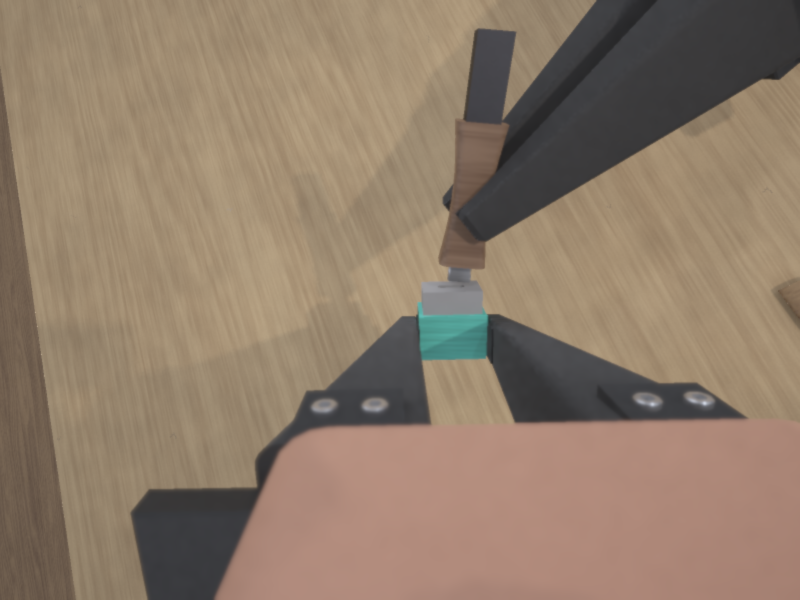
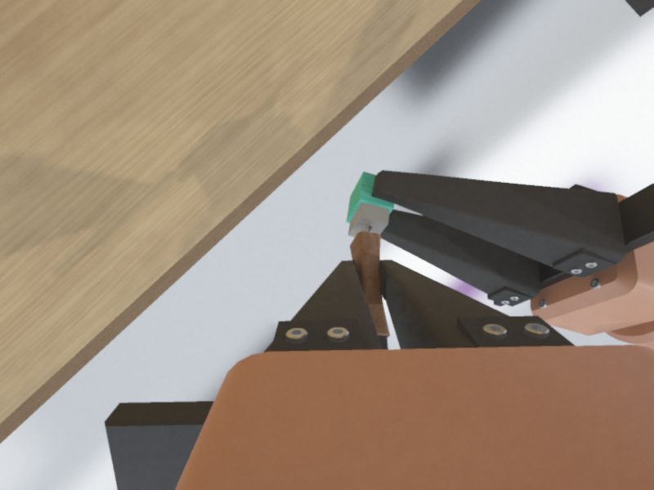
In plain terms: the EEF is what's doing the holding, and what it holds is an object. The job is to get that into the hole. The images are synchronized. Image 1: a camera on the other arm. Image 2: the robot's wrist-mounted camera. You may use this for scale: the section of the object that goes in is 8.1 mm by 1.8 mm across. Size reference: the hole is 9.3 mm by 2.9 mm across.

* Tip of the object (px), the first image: [458, 280]
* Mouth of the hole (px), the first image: [450, 286]
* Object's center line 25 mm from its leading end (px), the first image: [468, 210]
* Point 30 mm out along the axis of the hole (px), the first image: [451, 198]
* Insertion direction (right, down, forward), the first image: [0.03, 0.95, 0.31]
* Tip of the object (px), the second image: [364, 228]
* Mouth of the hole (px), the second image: [367, 230]
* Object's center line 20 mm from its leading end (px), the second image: [366, 266]
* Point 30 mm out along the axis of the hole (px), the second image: [360, 289]
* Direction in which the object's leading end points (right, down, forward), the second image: [-0.01, -0.86, 0.51]
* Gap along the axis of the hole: 1 mm
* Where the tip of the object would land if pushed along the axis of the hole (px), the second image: [364, 226]
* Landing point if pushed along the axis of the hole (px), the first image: [458, 284]

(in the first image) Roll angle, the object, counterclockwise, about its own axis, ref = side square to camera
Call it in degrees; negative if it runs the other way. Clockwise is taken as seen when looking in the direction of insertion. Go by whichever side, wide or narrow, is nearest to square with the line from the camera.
8

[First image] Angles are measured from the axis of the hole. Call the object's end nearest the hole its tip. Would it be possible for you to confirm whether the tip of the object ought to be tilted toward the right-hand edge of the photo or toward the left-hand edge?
It ought to be tilted toward the right-hand edge.

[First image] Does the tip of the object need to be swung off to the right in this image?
Yes.

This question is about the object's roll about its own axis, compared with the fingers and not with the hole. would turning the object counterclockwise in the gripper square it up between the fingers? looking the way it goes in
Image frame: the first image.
yes

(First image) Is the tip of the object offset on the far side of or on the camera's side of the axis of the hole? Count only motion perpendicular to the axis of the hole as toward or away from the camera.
Far side

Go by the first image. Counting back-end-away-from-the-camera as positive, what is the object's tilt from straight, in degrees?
-7 degrees
